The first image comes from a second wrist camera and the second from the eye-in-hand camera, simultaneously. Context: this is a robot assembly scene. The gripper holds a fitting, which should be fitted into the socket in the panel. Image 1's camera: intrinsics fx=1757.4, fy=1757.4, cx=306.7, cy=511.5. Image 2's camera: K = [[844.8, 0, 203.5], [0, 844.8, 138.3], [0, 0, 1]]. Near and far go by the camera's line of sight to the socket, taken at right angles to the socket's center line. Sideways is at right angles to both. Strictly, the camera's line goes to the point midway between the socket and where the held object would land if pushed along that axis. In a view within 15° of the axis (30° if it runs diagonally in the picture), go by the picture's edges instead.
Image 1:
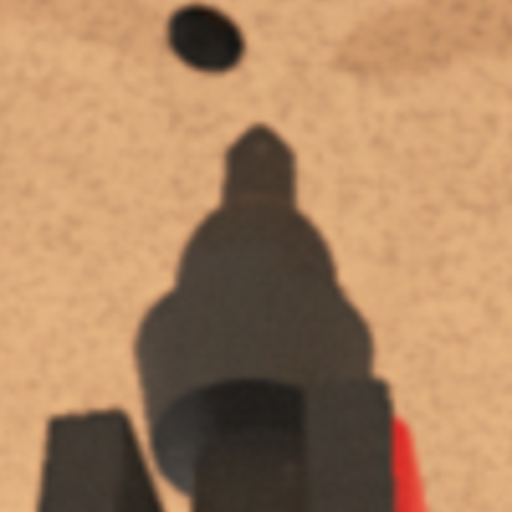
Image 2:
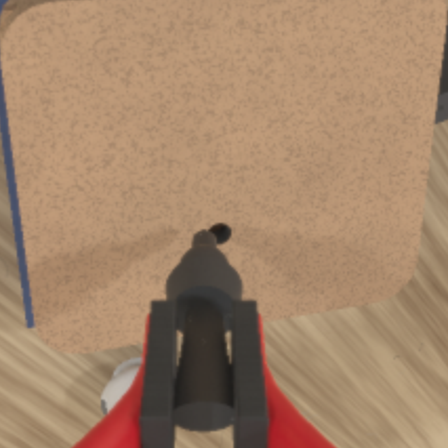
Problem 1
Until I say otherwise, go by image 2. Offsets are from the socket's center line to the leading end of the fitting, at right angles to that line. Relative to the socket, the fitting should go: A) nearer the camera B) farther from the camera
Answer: B
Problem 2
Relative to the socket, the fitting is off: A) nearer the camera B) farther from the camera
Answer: A
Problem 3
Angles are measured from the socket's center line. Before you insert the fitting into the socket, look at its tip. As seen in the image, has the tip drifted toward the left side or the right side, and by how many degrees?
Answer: The right side, 12 degrees
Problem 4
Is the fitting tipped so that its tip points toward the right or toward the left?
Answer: Its tip points toward the right.
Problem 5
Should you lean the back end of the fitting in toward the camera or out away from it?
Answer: away
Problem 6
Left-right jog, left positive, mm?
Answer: -3.7 mm
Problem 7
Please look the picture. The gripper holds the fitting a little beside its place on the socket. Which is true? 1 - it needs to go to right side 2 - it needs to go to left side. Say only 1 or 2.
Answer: 1
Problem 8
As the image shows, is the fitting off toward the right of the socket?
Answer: No
